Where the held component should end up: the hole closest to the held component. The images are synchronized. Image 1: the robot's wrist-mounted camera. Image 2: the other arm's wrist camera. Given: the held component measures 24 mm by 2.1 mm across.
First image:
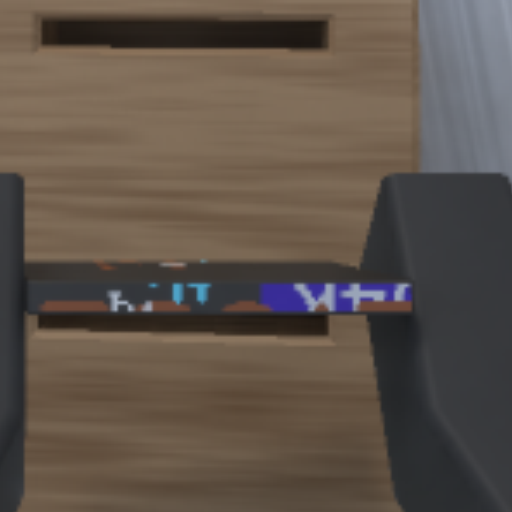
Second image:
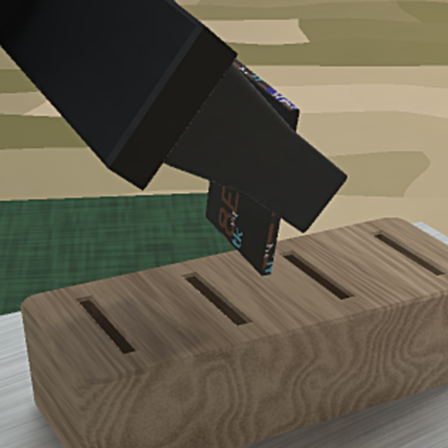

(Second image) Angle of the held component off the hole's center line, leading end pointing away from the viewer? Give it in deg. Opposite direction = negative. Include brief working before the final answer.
If it were straight, the held component would be seen about 67° from end-on
It's seen about 62° from end-on
Its rear end leans 67 - 62 = 5° toward the viewer, so its leading end points away from the viewer
Answer: 5
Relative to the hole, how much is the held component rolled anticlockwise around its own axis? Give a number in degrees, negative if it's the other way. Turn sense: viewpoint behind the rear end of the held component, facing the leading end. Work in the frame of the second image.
1
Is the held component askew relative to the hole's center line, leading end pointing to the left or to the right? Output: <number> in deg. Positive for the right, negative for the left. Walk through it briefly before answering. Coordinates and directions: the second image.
Leading end at (236, 245)
30 mm back along its center line: (259, 93)
If it were straight, that would be at (237, 87)
The difference has a component of 21.0 px to the right
At about 5.6 px/mm, that's 21.0 / 5.6 = 3.8 mm
Its rear end leans asin(3.8 / 30) = 7° that way, so its leading end points to the left
Answer: -7
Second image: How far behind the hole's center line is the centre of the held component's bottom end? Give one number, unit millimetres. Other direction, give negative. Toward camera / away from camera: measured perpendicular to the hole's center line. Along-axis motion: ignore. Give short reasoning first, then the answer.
Leading end at (236, 245), hole at (215, 297)
Gap along the axis ≈ 10.2 mm
Pushed straight in, it lands at (236, 292)
Its miss has a component of 5.2 px away from the viewer
Scale that way ≈ 2.2 px/mm
Offset = 5.2 / 2.2 = 2.4 mm
Answer: 2.4
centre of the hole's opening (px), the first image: (181, 320)
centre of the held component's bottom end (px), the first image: (174, 274)
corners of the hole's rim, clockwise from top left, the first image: (37, 301), (328, 309), (328, 338), (37, 330)
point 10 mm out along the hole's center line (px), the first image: (175, 337)
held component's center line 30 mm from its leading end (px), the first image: (216, 295)
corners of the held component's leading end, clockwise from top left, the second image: (205, 217), (214, 216), (270, 275), (261, 276)
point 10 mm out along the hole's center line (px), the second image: (215, 251)
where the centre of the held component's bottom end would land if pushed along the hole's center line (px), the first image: (180, 260)
